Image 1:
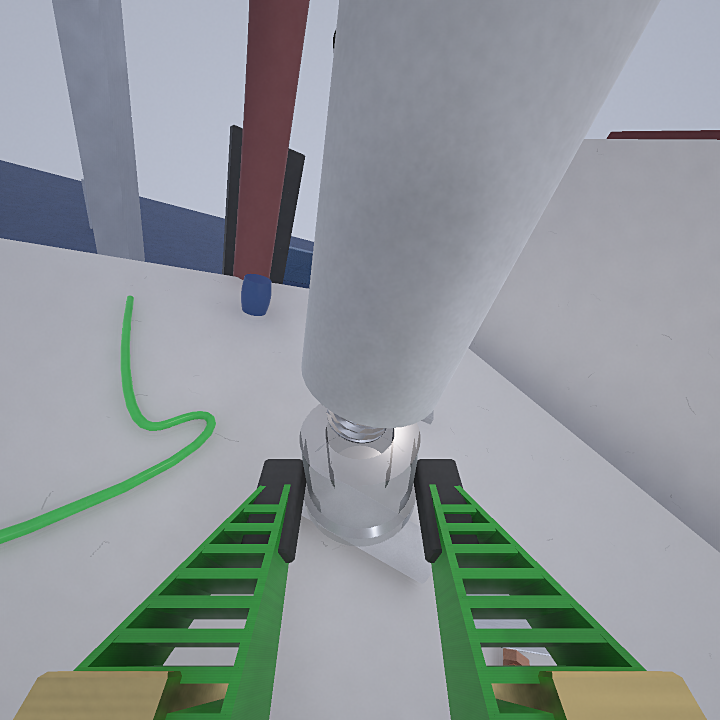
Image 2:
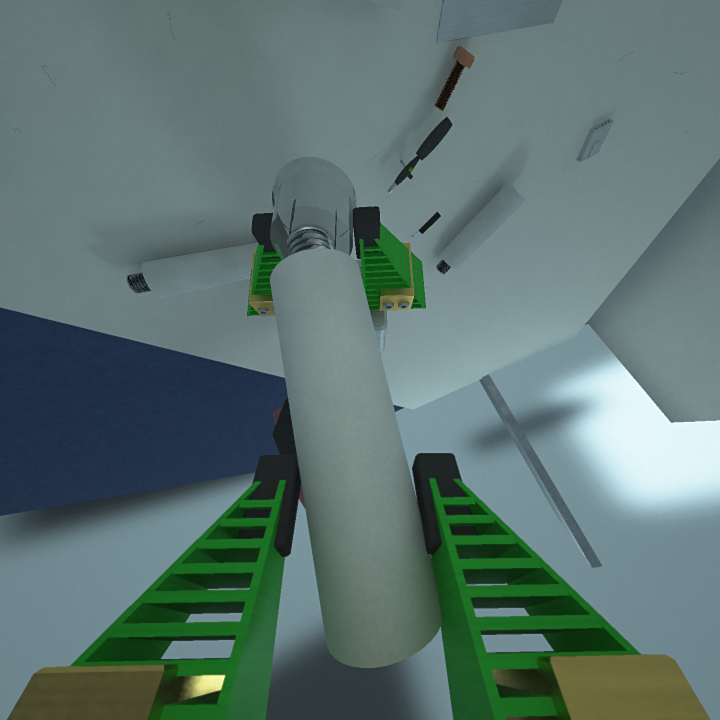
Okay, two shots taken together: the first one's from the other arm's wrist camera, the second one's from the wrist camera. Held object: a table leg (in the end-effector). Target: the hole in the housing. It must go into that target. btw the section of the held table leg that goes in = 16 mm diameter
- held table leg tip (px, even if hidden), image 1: (357, 417)
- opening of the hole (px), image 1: (359, 429)
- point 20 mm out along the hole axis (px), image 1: (359, 361)
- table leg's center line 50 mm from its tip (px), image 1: (429, 184)
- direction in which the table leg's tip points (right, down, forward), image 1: [-0.20, 0.76, 0.61]
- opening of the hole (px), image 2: (312, 243)
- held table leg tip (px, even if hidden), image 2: (308, 242)
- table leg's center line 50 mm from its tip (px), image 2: (335, 376)
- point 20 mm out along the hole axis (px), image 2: (308, 288)
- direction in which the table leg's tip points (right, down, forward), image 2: [-0.22, -0.93, 0.30]
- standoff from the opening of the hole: 1.8 mm
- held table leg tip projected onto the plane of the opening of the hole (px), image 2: (309, 238)
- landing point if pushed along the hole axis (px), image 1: (357, 422)
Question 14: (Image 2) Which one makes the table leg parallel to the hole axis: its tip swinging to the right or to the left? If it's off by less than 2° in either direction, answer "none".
right
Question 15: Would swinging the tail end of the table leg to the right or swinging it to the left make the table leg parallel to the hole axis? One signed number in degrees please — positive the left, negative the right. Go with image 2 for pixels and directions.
13
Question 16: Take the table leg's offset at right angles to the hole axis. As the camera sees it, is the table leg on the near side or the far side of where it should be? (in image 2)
the near side
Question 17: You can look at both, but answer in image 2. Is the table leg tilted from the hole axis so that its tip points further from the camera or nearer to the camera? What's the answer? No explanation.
nearer
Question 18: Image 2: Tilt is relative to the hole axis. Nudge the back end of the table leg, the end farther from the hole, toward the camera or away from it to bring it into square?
Toward the camera
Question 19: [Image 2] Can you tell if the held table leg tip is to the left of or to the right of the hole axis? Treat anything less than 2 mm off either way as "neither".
neither
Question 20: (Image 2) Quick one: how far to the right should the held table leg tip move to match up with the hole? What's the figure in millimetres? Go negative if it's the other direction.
1.3
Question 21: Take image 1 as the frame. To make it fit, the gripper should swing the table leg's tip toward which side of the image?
Right
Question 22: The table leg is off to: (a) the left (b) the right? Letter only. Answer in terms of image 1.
a
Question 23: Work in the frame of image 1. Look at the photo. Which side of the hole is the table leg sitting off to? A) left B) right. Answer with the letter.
A
